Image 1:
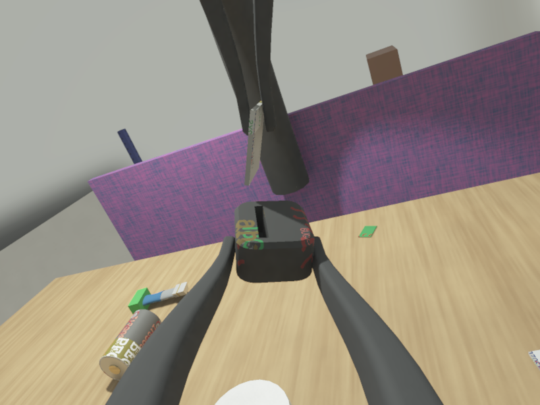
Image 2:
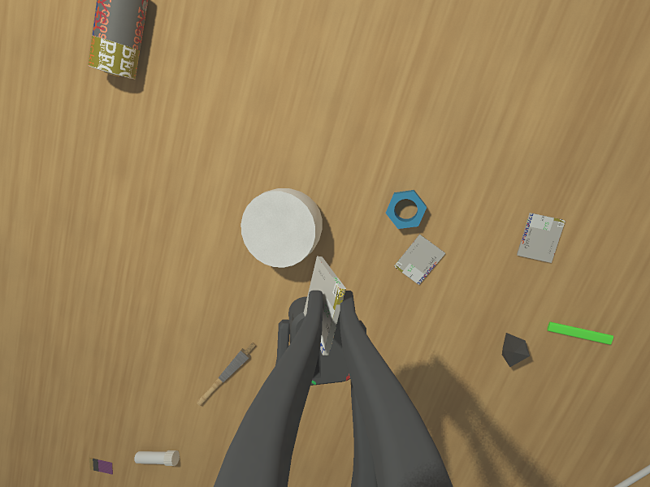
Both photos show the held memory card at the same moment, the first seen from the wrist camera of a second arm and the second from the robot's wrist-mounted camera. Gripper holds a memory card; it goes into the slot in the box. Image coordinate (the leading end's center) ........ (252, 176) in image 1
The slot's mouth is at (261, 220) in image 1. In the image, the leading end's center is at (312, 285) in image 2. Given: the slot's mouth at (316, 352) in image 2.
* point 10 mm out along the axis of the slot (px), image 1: (261, 196)
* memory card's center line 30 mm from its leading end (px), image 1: (257, 110)
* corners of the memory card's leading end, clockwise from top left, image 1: (254, 167), (259, 167), (249, 186), (244, 185)
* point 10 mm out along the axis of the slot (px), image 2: (319, 365)
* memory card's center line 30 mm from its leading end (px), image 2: (332, 319)
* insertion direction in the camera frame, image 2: [-0.16, -0.30, 0.94]
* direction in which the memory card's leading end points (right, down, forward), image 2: [-0.25, -0.29, 0.92]
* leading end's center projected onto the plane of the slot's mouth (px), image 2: (310, 280)
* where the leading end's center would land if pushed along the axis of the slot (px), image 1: (252, 186)

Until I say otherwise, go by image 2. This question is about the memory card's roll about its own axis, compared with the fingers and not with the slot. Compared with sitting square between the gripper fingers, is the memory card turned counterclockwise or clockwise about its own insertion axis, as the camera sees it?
Clockwise

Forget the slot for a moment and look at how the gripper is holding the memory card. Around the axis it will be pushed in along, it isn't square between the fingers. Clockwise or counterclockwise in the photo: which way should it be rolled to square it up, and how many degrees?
counterclockwise, 13.6 degrees

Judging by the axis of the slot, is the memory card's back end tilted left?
no

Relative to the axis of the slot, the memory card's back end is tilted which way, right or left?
right

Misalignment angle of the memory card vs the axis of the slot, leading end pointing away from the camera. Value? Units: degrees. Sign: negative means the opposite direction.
-1.3

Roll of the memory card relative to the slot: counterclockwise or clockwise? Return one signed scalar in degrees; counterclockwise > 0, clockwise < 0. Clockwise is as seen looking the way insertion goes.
-14.5

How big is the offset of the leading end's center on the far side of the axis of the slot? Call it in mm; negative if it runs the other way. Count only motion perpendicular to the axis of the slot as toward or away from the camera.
-33

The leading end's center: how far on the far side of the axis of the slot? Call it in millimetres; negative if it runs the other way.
-33
